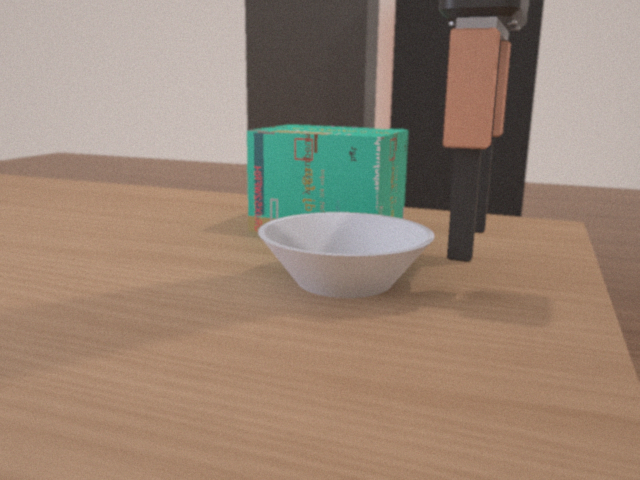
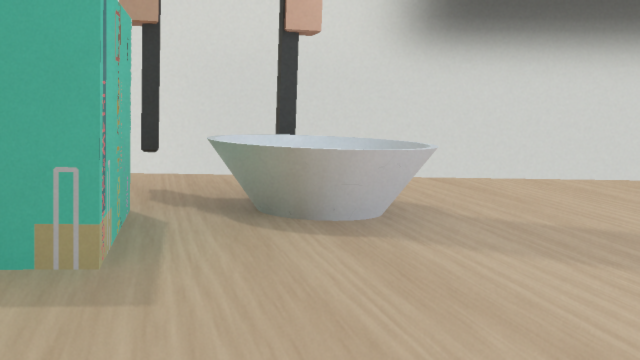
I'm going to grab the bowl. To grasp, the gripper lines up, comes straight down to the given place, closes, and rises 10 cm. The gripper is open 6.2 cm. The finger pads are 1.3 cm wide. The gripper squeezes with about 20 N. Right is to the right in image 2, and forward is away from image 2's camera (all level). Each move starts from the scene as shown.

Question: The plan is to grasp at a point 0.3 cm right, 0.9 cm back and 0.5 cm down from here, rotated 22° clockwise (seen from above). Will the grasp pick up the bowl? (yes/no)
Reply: no

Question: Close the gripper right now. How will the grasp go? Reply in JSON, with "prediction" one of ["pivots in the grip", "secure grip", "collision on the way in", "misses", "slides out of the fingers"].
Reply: {"prediction": "misses"}

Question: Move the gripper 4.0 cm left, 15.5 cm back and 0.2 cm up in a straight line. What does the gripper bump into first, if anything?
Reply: The bowl
